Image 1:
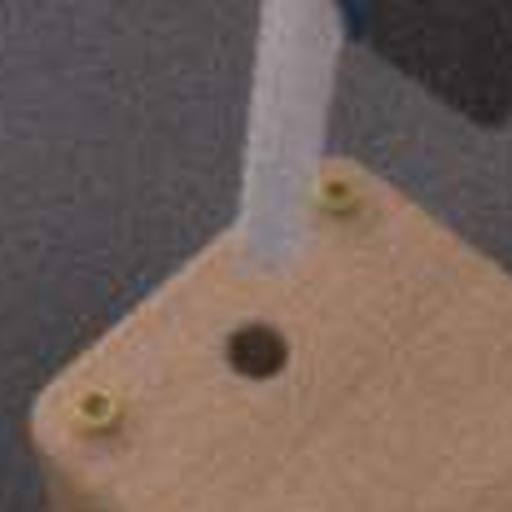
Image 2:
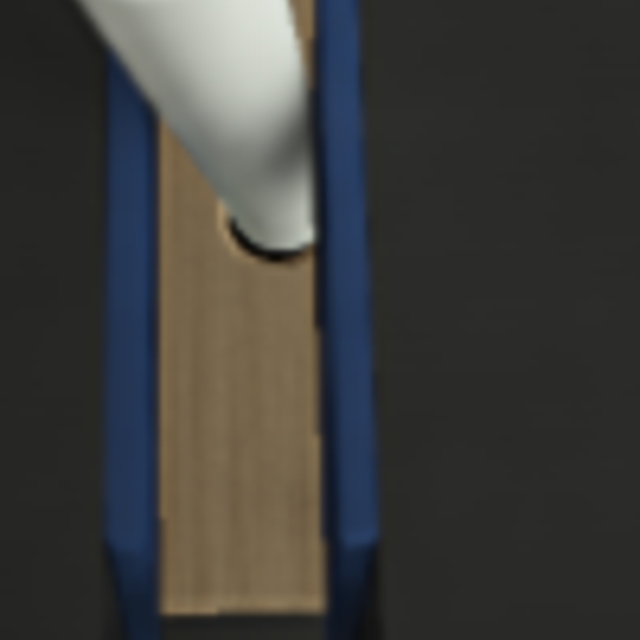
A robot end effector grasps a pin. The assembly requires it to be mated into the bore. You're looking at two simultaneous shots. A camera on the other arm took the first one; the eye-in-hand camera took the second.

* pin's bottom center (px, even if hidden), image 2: [282, 200]
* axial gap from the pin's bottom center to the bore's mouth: 16.1 mm
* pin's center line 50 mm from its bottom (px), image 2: [211, 42]
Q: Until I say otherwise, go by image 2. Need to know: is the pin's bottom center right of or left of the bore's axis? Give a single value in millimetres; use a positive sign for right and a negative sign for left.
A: +0.2
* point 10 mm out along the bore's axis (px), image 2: [277, 194]
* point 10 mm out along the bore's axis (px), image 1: [261, 295]
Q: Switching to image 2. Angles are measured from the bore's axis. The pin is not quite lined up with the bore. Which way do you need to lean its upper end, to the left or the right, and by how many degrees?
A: To the right, 4°
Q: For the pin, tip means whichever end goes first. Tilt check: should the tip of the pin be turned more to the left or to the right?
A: left
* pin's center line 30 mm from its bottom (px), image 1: [304, 12]
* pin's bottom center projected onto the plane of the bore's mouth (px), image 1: [265, 344]
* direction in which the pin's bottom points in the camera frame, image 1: [-0.12, 0.47, 0.87]
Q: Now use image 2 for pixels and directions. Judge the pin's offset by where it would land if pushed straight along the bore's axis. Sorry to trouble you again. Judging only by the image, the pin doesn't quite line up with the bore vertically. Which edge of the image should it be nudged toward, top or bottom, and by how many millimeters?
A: Top, 0.9 mm
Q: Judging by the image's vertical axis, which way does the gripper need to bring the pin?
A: Up
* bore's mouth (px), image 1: [259, 351]
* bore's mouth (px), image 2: [274, 212]
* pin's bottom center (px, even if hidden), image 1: [269, 248]
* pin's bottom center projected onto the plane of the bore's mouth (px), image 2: [277, 228]
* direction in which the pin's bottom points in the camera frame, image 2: [0.05, 0.19, 0.98]
